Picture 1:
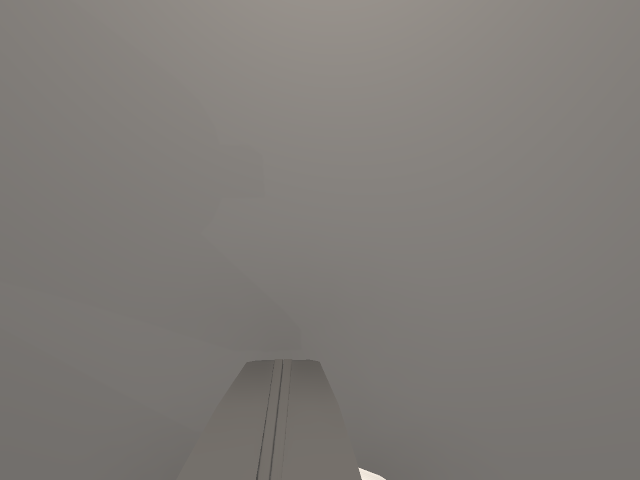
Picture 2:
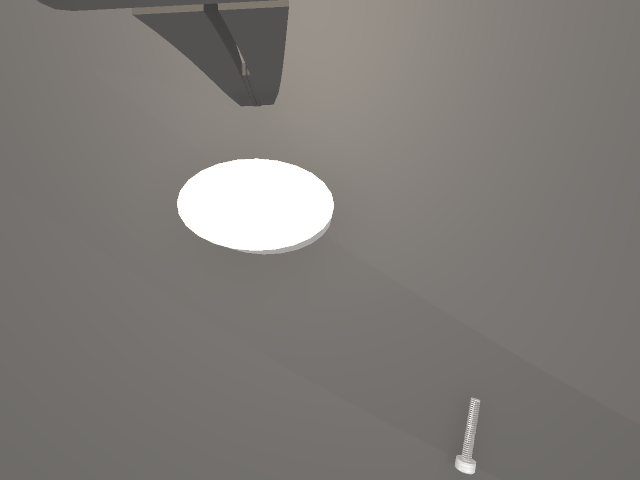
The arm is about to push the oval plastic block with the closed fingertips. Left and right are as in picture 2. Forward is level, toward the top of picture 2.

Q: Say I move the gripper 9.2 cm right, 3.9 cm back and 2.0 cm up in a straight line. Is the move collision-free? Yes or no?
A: Yes
